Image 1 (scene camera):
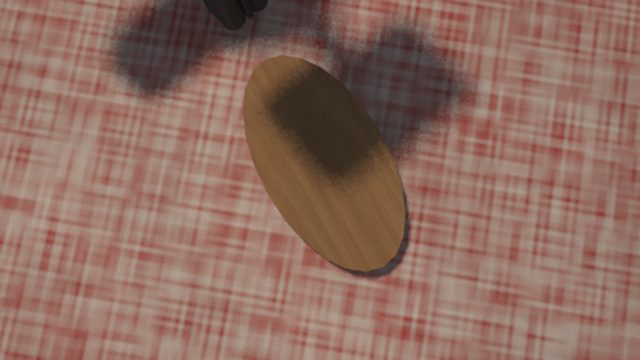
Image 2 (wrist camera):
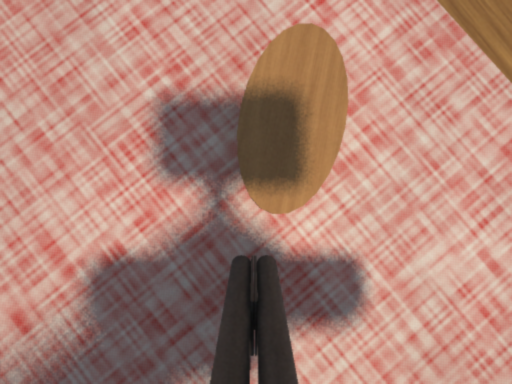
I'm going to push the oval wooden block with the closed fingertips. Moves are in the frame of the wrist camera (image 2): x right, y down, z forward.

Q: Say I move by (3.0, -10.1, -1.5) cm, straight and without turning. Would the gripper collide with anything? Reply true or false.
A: true

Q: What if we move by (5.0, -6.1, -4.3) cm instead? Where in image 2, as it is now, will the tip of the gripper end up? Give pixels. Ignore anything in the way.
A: (412, 130)

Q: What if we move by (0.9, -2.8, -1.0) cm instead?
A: (273, 222)

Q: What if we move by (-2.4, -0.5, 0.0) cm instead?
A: (205, 267)
